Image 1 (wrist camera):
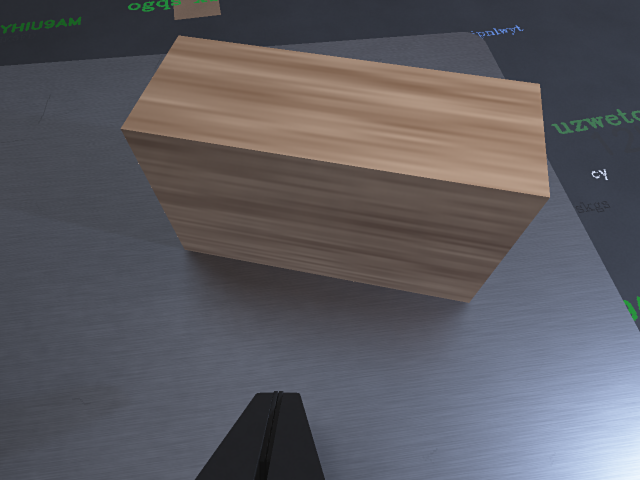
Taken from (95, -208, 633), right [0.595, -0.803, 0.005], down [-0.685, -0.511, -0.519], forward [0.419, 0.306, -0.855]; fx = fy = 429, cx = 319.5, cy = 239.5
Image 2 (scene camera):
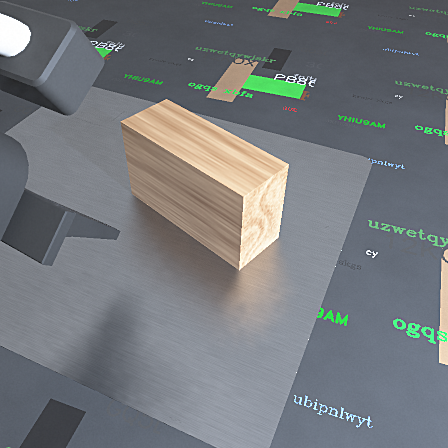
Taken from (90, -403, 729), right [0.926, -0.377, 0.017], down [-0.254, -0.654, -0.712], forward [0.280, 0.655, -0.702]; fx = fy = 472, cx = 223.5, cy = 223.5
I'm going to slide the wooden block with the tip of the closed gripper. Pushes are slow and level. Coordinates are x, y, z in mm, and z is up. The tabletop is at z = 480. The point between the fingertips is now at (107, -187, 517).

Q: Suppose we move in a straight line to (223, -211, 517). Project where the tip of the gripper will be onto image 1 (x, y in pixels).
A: (542, 166)

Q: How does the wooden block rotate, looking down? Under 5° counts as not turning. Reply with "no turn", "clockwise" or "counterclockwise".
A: counterclockwise
